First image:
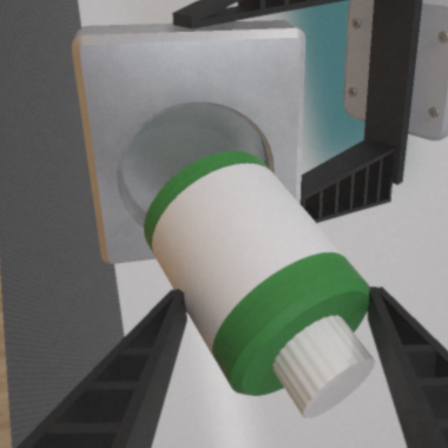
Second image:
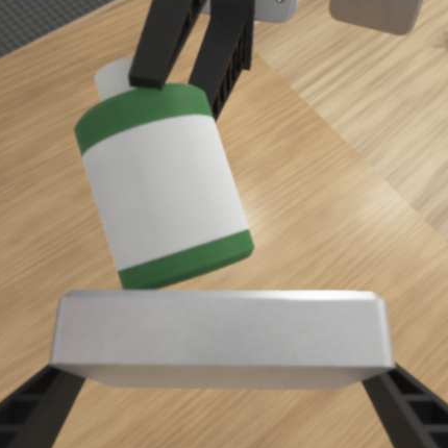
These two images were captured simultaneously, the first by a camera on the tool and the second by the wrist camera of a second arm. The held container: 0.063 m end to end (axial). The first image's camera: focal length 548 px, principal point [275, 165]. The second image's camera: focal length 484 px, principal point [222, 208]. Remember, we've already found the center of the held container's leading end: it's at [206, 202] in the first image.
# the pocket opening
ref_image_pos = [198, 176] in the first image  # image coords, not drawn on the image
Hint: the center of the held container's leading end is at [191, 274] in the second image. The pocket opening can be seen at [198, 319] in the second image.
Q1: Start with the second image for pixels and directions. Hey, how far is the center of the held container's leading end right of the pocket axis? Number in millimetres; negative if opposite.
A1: -2.3
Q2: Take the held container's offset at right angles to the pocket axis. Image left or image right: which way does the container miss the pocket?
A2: Image left
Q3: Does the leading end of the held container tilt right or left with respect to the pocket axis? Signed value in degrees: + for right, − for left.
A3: +19.7
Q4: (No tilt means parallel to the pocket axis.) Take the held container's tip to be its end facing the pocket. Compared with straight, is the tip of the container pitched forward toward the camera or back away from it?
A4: The tip is pitched back away from the camera.
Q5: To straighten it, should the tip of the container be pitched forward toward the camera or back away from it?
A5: The tip should be pitched forward toward the camera.
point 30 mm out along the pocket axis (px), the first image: [210, 226]
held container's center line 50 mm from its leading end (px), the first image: [306, 341]
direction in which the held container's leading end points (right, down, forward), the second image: [0.31, 0.95, -0.05]
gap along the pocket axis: 12.7 mm
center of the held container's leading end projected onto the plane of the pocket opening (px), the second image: [190, 318]
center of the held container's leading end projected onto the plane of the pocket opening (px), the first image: [201, 183]
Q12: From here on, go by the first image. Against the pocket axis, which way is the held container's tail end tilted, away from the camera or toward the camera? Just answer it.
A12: away
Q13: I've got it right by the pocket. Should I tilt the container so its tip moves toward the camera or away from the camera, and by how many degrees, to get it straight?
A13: Tip away from the camera, 22.4°
